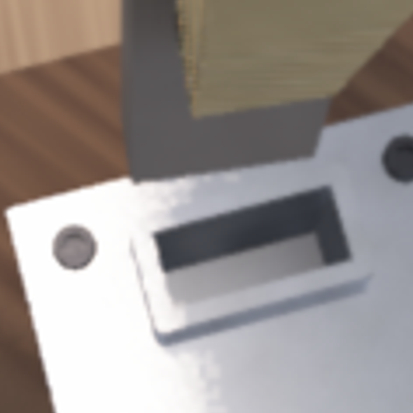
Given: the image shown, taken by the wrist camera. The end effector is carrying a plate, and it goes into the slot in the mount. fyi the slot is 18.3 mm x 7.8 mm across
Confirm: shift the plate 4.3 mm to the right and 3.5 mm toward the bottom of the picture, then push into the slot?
No. Turn the plate 6.1 degrees anticlockwise, as seen from its back end. Then make that move, and guide it straight in.

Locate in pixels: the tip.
(217, 140)

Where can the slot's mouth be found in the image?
(252, 246)

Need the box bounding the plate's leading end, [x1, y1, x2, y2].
[121, 95, 314, 186]

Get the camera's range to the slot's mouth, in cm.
24.9 cm

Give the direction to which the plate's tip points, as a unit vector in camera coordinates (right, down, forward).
[-0.06, 0.35, 0.94]

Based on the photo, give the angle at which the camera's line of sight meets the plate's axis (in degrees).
14.2 degrees

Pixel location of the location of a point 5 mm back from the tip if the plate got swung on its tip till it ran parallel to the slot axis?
(219, 126)

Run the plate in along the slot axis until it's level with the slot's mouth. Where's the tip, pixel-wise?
(208, 209)
